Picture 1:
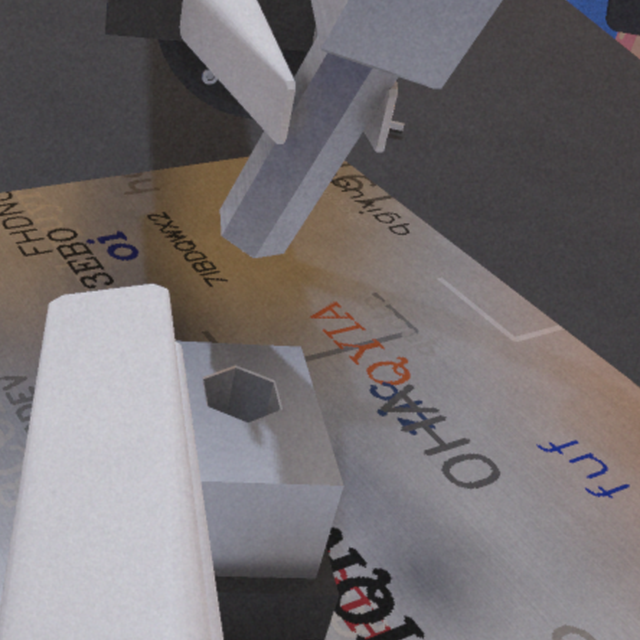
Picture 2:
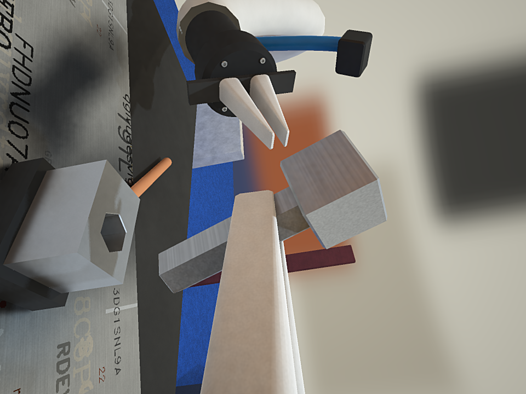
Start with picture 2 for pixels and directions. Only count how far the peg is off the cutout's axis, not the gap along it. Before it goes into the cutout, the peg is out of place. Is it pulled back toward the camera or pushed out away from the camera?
Pulled back
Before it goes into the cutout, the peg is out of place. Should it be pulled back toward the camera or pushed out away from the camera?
Pushed out
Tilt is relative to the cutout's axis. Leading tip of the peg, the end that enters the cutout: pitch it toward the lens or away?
Toward the lens
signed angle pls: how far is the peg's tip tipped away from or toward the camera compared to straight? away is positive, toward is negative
+6°
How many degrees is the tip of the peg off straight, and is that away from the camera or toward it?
6°, away from the camera
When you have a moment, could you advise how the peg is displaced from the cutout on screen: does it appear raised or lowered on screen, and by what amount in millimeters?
Lowered, 21.2 mm
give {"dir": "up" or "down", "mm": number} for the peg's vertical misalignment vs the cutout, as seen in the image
{"dir": "down", "mm": 21.2}
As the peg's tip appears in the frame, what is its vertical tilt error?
Tip tilted down
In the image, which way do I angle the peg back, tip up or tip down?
Tip up
